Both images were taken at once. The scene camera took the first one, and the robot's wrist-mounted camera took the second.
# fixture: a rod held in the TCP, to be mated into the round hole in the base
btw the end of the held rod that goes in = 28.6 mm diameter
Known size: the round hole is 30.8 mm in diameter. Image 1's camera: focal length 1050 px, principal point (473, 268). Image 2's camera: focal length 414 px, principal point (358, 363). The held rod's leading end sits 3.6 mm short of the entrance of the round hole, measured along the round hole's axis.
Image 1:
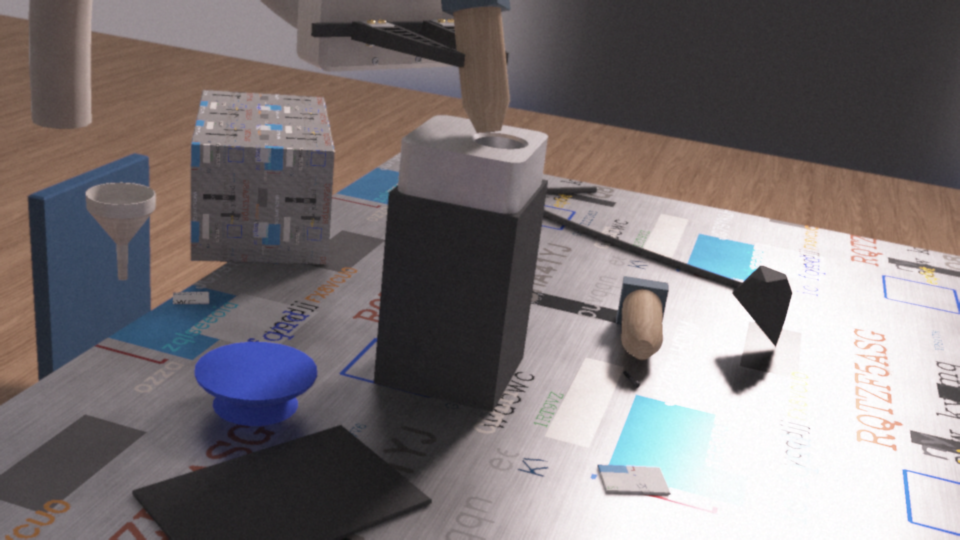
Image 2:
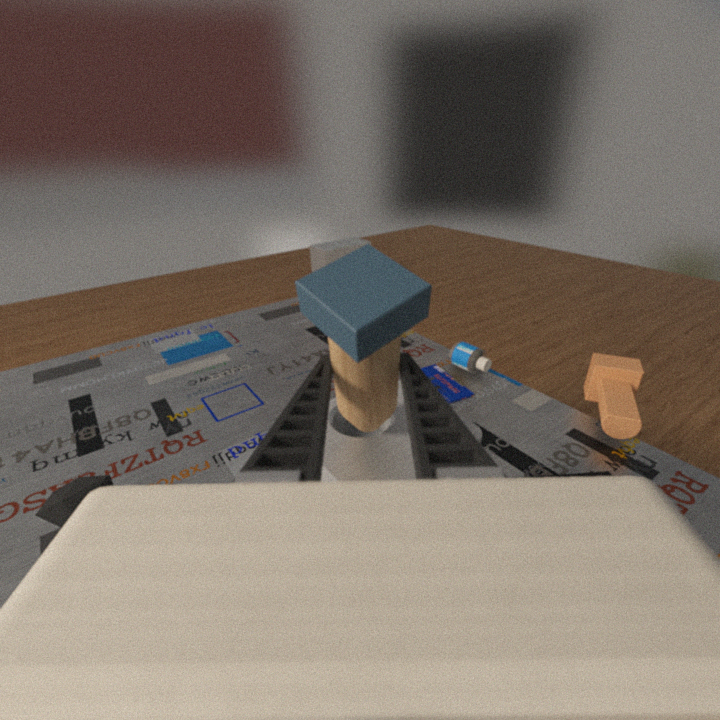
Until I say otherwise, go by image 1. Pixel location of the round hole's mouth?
(500, 140)
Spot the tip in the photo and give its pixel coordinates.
(488, 131)
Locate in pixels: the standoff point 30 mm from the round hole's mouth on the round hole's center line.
(505, 91)
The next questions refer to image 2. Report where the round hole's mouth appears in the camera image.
(361, 416)
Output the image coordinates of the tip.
(368, 419)
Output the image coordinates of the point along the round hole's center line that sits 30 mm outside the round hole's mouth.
(360, 366)
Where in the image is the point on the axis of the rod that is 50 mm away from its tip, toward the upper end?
(365, 353)
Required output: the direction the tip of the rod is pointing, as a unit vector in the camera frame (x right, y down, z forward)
[0.04, 0.64, 0.77]
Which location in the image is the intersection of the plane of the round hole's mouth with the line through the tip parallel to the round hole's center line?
(368, 424)
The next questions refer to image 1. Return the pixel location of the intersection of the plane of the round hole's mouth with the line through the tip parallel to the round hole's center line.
(488, 137)
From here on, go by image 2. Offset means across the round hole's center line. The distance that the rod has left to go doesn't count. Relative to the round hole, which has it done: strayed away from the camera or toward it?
toward
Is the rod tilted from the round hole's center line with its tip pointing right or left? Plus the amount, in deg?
Right, 1°
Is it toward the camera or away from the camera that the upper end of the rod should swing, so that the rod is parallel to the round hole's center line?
Away
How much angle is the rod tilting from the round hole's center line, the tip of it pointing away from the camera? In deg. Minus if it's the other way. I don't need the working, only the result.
21
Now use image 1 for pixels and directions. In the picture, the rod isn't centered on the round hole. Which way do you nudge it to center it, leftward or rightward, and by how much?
Rightward, 7 mm
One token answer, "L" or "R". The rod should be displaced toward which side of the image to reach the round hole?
R
